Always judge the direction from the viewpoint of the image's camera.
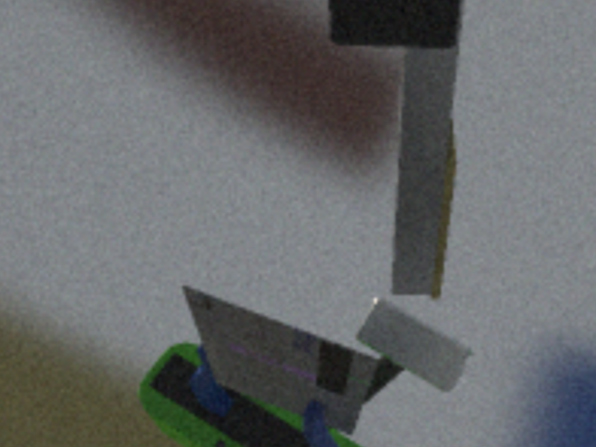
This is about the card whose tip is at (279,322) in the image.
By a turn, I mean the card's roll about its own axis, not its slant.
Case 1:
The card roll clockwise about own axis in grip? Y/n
no
